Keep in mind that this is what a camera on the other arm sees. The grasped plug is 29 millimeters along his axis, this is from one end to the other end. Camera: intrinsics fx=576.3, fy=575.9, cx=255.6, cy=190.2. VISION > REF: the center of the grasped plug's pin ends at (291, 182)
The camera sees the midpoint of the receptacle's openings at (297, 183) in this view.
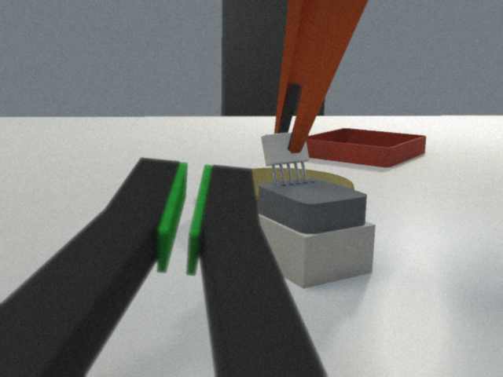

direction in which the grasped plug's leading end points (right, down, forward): [0.17, 0.98, -0.07]
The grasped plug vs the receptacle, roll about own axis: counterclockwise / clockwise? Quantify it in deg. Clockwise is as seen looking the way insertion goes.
clockwise, 1°
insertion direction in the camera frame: [-0.02, 0.97, 0.23]
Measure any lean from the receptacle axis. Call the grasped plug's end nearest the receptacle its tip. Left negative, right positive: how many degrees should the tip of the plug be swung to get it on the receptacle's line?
-12°
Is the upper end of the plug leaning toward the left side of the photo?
Yes
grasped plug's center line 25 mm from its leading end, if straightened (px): (292, 139)
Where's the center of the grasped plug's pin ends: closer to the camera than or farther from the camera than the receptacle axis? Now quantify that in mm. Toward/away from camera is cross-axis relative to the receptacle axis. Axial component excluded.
Can't tell exactly from this view: somewhere between 6.0 mm closer and 5.0 mm farther. I'd look again from closer, or from another side.
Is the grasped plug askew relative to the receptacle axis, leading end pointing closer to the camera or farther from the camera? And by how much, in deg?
closer, 17°
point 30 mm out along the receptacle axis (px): (299, 132)
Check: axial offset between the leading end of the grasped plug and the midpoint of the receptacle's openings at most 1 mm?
yes
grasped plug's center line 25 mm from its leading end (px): (283, 140)
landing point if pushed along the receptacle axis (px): (291, 184)
